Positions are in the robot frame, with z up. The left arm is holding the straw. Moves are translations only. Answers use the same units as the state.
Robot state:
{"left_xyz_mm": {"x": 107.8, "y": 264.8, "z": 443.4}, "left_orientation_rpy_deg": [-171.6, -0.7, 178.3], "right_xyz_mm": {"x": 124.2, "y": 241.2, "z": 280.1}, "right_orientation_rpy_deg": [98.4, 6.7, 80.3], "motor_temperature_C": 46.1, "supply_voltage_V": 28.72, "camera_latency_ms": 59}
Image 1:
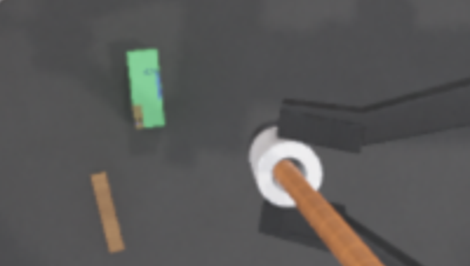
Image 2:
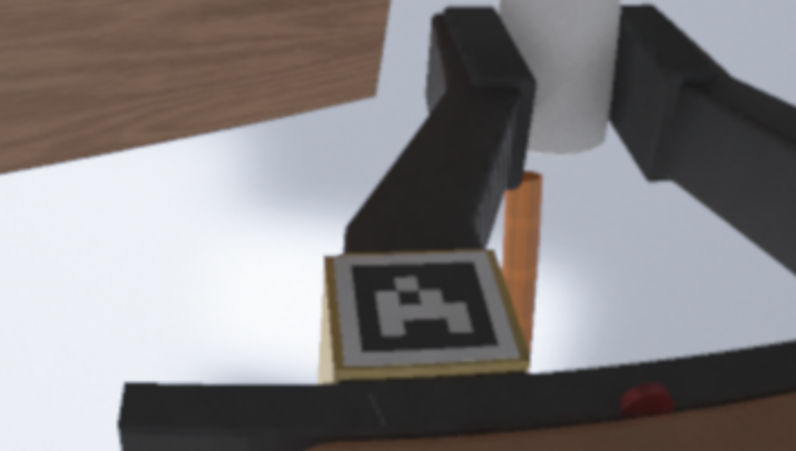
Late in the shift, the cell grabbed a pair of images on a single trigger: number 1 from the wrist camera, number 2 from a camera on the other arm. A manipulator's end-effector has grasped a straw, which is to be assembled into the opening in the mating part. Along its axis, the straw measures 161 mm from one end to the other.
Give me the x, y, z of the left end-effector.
{"x": 107.8, "y": 264.8, "z": 443.4}
